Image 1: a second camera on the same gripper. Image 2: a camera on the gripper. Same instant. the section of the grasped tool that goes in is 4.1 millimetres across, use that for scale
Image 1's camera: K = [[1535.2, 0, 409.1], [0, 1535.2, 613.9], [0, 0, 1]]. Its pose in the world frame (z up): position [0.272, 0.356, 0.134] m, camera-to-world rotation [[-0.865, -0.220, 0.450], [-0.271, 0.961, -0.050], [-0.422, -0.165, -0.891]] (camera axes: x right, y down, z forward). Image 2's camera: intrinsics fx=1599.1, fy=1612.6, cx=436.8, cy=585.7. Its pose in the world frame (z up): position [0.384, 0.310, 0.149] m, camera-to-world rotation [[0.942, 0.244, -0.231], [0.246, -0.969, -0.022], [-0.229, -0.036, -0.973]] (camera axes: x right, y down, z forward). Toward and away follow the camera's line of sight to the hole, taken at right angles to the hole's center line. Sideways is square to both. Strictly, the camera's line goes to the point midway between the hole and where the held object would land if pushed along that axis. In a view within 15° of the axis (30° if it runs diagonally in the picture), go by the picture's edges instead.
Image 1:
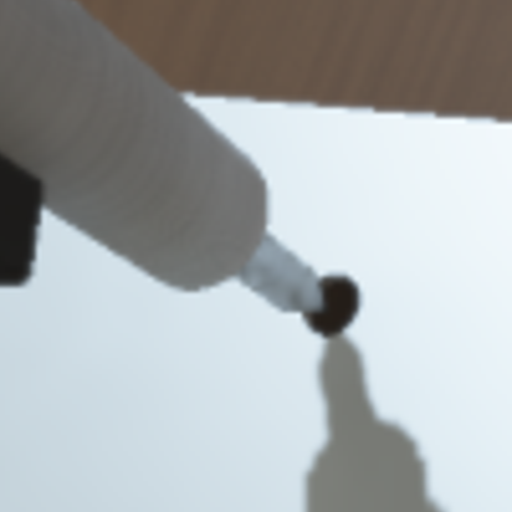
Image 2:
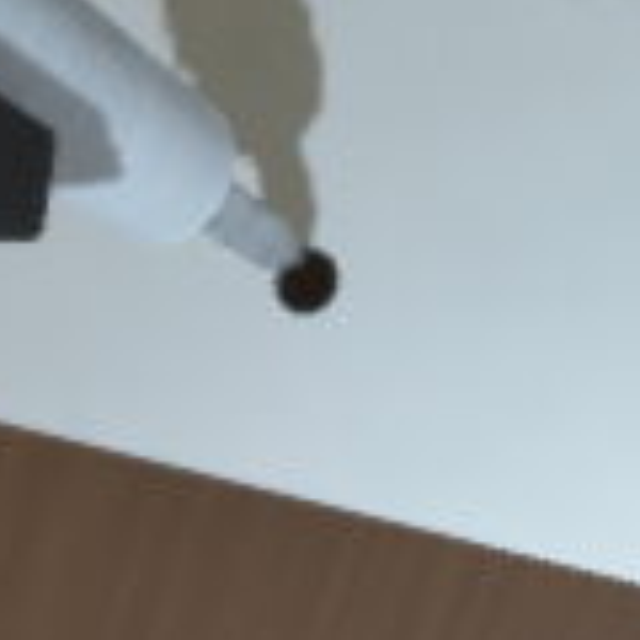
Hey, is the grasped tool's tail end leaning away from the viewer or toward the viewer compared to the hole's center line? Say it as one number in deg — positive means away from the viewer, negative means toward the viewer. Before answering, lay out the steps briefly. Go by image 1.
If it were straight, the grasped tool would be seen about 35° from end-on
It's seen about 28° from end-on
Its tail end leans 35 - 28 = 7° toward the viewer, so its leading end points away from the viewer
Answer: -7
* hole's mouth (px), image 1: (331, 304)
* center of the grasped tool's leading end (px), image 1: (323, 309)
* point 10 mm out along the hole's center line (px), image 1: (269, 258)
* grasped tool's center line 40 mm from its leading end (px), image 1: (49, 103)
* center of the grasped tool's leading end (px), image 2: (300, 265)
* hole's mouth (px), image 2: (305, 280)
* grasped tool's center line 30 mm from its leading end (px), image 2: (96, 120)
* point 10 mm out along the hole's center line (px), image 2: (263, 249)
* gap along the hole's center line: 1.3 mm
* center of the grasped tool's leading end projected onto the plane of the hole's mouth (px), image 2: (305, 268)
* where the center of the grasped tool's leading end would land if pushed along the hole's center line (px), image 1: (331, 315)
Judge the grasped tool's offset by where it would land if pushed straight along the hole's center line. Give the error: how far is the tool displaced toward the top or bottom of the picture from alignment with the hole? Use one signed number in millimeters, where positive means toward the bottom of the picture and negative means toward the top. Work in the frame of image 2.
-0.9 mm
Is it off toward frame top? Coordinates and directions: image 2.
Yes
